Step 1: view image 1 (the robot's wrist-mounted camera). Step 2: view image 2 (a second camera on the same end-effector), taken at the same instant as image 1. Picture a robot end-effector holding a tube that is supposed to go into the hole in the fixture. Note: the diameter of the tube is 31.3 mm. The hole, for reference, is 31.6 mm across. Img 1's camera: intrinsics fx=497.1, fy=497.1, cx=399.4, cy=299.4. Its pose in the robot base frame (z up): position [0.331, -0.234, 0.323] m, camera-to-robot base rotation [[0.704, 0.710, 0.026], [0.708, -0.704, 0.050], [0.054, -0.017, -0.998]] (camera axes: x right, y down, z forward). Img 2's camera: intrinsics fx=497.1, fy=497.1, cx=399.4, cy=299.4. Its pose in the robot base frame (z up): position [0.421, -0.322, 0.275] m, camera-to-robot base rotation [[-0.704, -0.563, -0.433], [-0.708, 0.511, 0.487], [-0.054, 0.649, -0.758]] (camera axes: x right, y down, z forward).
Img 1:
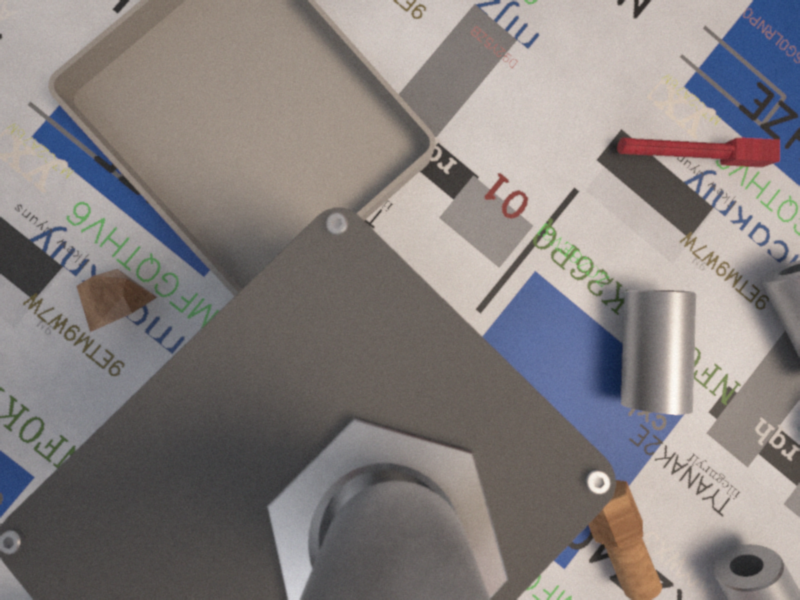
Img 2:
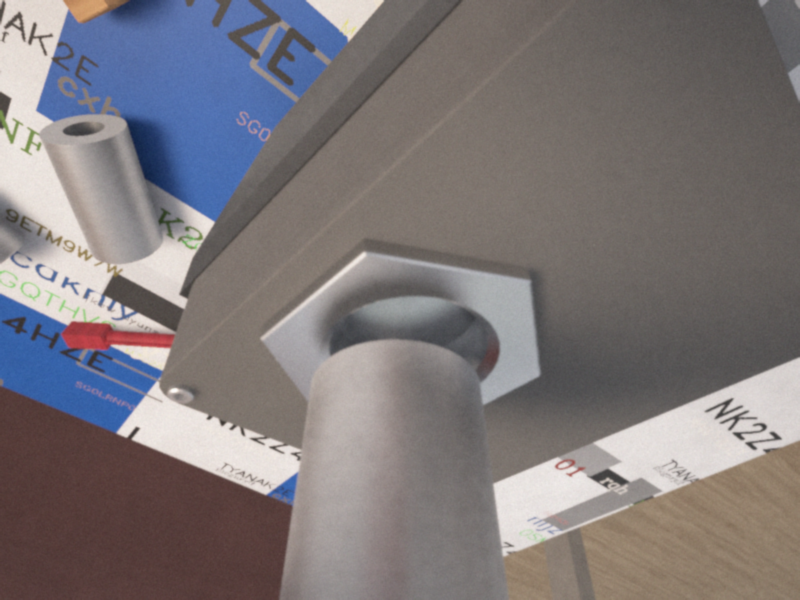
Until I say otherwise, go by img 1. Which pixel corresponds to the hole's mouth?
(385, 543)

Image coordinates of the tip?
(396, 557)

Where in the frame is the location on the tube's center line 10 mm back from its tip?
(396, 577)

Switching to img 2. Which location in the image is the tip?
(395, 393)

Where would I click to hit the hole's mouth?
(409, 359)

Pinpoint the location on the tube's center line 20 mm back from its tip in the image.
(395, 500)

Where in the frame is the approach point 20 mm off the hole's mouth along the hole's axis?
(416, 454)

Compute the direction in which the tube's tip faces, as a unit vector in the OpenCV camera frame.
[0.00, -0.72, 0.69]

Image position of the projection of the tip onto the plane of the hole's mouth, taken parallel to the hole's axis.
(394, 359)

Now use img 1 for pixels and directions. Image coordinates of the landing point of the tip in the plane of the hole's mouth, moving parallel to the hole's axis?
(398, 543)

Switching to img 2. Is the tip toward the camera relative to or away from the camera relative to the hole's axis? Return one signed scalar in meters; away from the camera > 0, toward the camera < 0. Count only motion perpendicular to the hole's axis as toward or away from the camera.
-0.0002

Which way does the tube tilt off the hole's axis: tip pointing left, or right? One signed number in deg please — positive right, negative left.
3

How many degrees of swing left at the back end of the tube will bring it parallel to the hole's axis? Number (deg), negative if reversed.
-3

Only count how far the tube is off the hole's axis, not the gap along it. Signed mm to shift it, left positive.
-3.0 mm

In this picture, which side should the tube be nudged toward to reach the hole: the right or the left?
It should be nudged toward the right.
